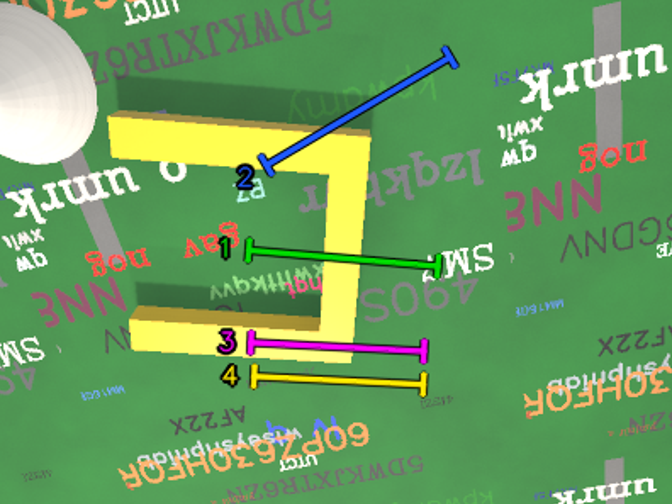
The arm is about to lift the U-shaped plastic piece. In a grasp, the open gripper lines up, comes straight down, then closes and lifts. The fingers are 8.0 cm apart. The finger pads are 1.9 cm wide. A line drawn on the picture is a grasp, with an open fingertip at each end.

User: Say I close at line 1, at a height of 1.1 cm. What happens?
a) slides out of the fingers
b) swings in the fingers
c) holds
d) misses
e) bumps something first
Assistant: c
